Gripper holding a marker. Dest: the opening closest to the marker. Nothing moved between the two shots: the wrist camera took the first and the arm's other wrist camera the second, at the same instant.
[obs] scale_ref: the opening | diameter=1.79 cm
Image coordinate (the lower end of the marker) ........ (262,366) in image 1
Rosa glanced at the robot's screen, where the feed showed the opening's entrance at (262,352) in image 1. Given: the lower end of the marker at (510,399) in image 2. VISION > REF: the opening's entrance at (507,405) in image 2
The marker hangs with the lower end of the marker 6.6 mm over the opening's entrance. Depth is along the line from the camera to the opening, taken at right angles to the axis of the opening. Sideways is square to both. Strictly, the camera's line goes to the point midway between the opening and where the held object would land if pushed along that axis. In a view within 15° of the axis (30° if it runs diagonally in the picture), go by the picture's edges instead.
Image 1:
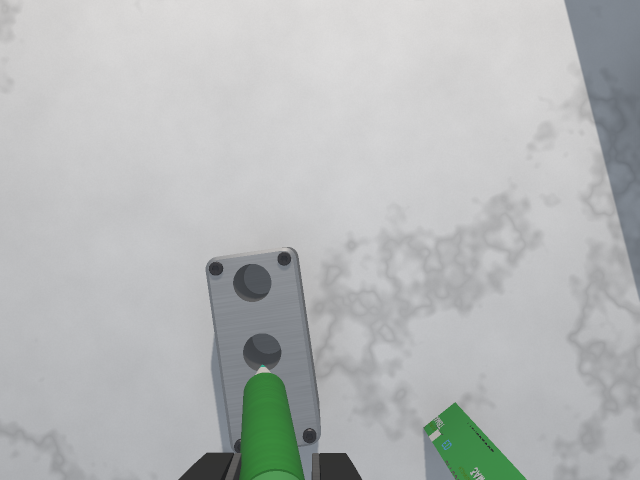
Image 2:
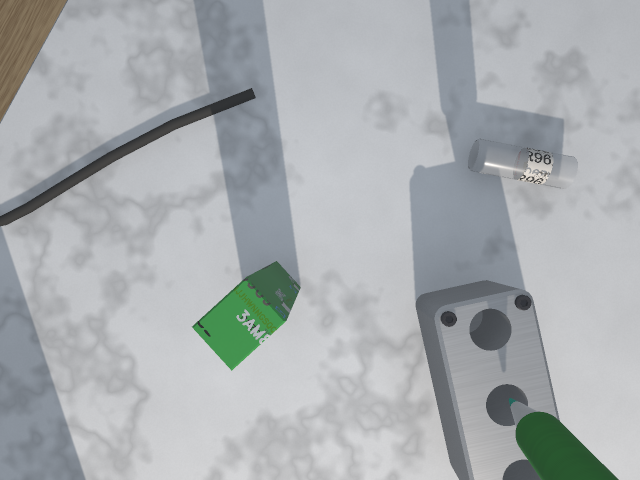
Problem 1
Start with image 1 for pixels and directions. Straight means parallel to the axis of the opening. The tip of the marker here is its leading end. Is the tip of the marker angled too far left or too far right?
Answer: Too far left
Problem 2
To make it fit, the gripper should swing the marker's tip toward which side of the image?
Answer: Right
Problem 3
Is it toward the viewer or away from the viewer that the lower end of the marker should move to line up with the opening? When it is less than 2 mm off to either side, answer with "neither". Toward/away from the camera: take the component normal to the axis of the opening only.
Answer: Toward
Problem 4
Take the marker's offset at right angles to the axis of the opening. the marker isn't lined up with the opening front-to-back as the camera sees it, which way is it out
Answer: back, away from the camera
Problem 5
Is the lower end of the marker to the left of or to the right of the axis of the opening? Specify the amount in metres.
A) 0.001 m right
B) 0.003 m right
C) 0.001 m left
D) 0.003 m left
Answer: B
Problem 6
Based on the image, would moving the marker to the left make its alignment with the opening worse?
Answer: No
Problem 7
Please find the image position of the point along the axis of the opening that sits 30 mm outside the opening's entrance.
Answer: (254,370)
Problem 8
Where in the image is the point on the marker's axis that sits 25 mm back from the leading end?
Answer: (264,384)
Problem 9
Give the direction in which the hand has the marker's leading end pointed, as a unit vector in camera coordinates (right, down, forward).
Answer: [-0.15, -0.02, 0.99]
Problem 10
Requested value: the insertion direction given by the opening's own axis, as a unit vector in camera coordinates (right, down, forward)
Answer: [-0.02, 0.01, 1.00]
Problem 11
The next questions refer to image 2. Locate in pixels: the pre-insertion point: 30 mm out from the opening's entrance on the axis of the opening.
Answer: (541,436)
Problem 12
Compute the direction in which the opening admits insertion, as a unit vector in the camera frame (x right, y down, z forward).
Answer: [0.01, -0.01, 1.00]
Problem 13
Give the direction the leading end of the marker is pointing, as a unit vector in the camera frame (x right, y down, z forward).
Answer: [0.13, 0.01, 0.99]
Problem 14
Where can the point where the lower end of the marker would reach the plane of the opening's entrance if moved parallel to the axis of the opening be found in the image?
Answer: (504,394)
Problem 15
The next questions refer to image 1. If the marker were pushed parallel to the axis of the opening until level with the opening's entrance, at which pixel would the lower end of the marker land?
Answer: (264,362)
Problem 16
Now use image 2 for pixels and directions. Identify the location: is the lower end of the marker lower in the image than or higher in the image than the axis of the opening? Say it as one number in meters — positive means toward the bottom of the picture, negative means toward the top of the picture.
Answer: -0.005
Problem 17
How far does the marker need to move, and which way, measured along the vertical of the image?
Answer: 5 mm toward the bottom
